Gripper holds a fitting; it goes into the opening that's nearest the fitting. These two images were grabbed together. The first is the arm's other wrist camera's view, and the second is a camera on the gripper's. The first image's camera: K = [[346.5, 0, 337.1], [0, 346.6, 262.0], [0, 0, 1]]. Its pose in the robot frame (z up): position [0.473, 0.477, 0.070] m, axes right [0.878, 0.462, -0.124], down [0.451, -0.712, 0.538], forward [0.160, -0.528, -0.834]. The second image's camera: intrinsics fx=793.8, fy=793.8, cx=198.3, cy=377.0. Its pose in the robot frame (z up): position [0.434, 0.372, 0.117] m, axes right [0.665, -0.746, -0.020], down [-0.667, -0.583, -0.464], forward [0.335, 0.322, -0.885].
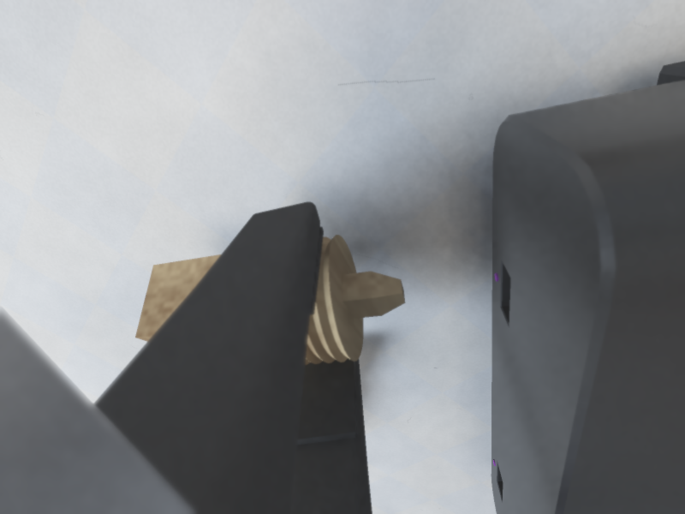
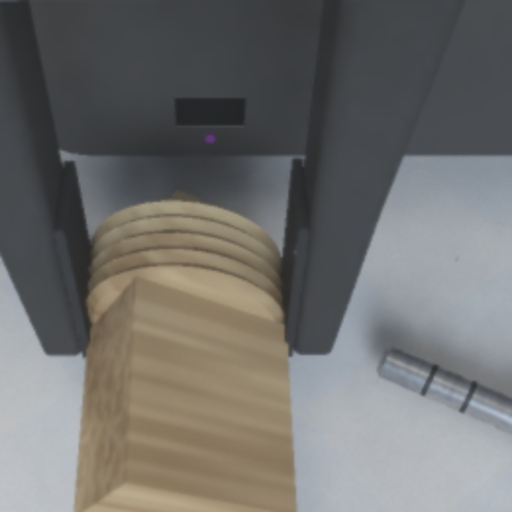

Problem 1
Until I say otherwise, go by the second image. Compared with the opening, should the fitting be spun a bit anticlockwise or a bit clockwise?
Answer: anticlockwise
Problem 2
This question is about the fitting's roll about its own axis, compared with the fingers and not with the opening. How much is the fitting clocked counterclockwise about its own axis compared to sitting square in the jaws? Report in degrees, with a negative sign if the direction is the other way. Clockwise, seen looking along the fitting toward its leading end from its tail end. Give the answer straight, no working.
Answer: -31
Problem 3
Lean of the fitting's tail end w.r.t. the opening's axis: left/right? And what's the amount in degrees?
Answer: right, 1°
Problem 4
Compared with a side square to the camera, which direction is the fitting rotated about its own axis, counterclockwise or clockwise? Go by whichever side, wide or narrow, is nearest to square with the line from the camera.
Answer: clockwise
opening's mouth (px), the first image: (505, 293)
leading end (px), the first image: (403, 291)
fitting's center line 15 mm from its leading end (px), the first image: (340, 298)
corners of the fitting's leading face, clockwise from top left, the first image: (400, 279), (403, 290), (405, 303), (402, 293)
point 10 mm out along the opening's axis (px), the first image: (458, 298)
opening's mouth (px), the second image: (210, 113)
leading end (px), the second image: (188, 201)
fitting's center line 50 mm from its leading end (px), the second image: (185, 460)
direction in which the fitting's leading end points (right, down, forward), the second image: [0.00, -0.89, 0.46]
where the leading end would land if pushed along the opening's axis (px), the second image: (191, 112)
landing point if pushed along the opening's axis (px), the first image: (505, 281)
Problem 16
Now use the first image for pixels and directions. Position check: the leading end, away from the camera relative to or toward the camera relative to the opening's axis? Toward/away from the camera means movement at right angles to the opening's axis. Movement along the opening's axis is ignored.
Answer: toward
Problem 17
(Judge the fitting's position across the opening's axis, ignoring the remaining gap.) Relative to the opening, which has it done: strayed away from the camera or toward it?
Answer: toward
